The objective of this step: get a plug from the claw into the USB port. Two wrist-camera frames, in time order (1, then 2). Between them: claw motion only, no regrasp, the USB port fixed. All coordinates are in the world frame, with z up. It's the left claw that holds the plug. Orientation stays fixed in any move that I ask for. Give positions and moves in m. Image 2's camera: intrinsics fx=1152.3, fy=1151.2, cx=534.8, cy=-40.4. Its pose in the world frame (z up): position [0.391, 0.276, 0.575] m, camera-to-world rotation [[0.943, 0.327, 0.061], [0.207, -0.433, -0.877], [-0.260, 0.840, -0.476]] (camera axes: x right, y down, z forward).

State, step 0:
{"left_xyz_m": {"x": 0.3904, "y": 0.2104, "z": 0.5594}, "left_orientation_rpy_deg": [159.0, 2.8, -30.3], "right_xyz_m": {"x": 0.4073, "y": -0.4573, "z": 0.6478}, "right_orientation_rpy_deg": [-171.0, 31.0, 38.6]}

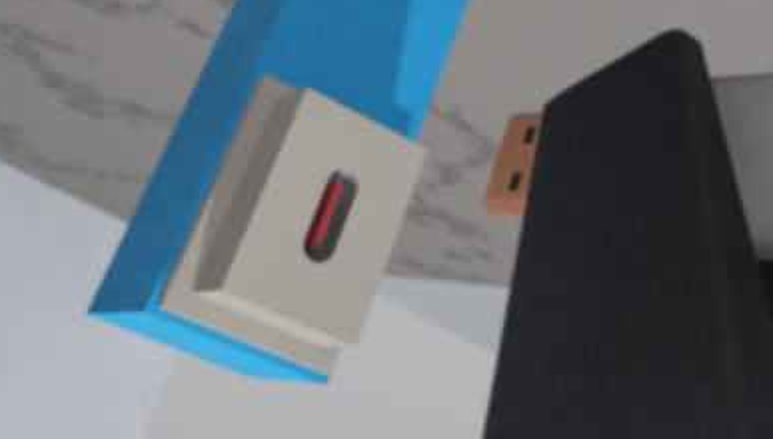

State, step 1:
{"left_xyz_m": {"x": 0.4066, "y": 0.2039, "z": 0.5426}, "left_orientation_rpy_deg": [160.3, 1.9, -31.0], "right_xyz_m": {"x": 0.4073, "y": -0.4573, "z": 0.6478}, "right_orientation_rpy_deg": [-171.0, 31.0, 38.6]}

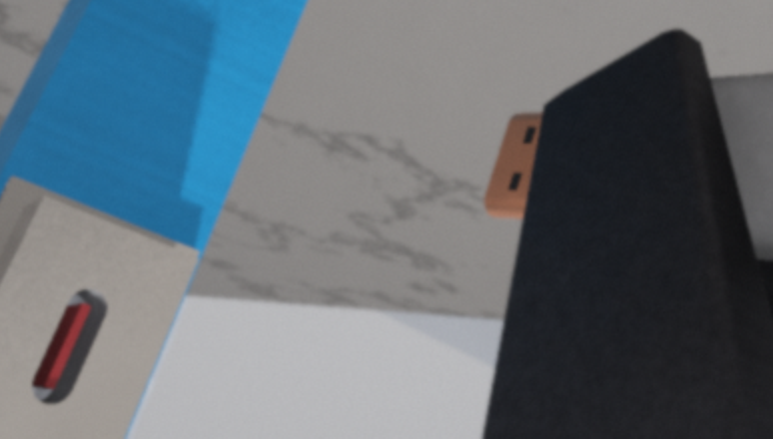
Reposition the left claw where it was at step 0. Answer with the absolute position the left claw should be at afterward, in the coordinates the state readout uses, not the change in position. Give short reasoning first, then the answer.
Now at {"x": 0.4066, "y": 0.2039, "z": 0.5426}
Move by {"x": -0.0162, "y": 0.0065, "z": 0.0168}
x: 0.4066 - 0.0162 = 0.3904
y: 0.2039 + 0.0065 = 0.2104
z: 0.5426 + 0.0168 = 0.5594
So: {"x": 0.3904, "y": 0.2104, "z": 0.5594}
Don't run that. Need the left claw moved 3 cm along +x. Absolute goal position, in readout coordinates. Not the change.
{"x": 0.4366, "y": 0.2039, "z": 0.5426}
